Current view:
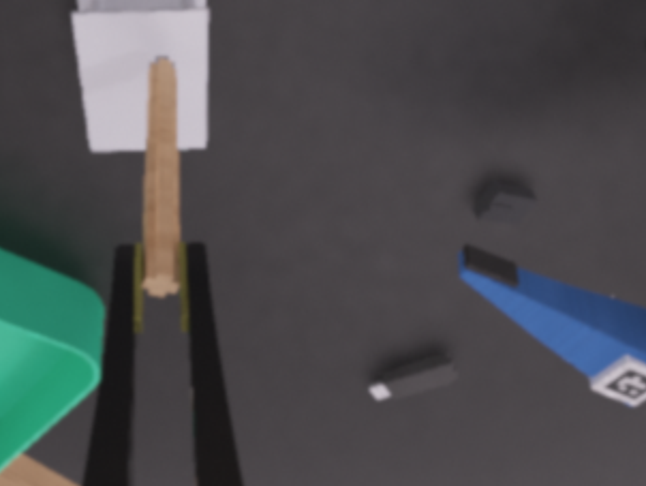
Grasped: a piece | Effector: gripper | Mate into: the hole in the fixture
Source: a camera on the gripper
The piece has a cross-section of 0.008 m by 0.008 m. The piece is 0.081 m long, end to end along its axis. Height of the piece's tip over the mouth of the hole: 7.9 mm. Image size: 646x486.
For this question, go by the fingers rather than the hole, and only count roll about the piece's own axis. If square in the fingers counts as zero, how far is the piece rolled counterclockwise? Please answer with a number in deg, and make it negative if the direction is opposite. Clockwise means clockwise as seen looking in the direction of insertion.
-18
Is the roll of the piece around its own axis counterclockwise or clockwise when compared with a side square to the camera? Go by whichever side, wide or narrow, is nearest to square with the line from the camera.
clockwise
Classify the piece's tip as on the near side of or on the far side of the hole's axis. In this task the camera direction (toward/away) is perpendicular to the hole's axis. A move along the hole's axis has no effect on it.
near side
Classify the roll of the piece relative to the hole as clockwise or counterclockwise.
clockwise
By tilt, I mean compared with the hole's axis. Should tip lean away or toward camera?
away
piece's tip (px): x=162, y=70
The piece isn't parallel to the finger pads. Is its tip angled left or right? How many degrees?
1° right
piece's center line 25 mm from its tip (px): x=161, y=124
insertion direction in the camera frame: [-0.02, -0.75, 0.67]
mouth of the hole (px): x=161, y=68
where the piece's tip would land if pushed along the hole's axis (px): x=162, y=56
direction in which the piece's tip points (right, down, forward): [0.00, -0.79, 0.61]
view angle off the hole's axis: 31°
